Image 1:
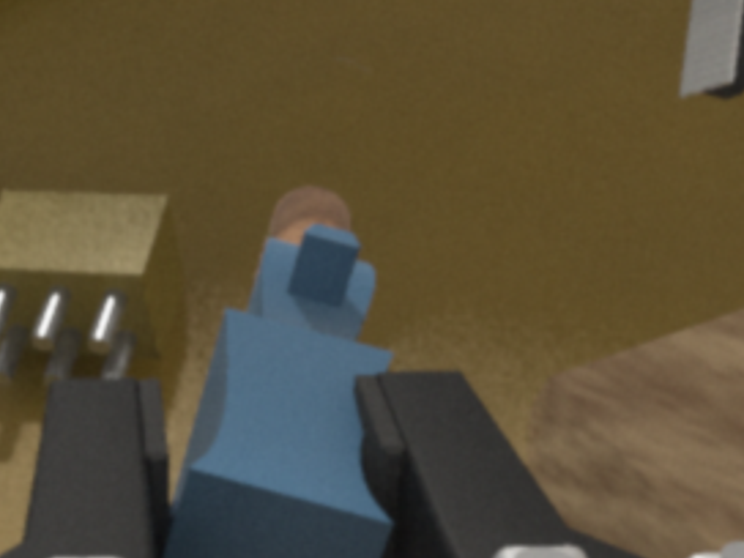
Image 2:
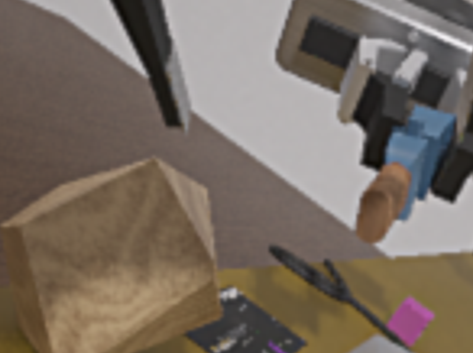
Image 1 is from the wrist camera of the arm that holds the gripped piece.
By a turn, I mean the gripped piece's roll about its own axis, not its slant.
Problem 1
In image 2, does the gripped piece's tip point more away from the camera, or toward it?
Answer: Toward
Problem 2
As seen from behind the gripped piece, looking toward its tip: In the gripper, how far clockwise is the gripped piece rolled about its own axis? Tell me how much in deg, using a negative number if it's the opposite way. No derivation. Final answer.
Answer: 13
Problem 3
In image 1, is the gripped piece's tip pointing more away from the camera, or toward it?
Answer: Away
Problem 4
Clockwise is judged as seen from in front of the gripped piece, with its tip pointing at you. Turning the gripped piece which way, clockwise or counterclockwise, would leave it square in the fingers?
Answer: Clockwise
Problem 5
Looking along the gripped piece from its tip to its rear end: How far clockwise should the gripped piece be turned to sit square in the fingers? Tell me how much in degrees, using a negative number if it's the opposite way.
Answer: 13
